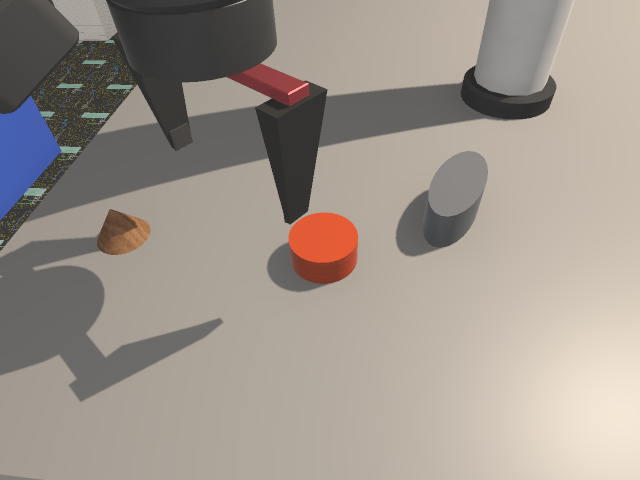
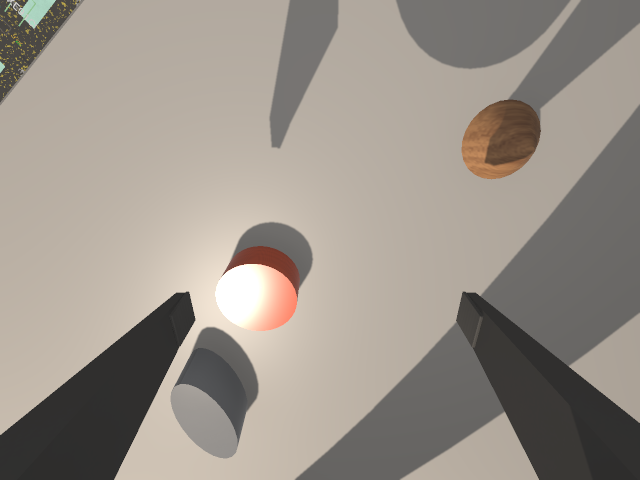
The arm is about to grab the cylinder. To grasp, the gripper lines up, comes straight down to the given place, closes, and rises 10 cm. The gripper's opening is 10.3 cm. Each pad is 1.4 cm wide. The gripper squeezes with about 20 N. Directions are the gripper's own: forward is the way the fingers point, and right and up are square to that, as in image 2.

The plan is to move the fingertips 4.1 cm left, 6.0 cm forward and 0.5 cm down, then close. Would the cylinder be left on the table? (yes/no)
yes

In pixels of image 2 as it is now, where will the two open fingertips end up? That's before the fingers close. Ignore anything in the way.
(163, 247) and (342, 247)

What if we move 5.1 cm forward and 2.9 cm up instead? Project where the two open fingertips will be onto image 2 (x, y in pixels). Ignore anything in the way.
(222, 196) and (428, 195)

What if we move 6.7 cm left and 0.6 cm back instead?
(9, 316) and (284, 316)
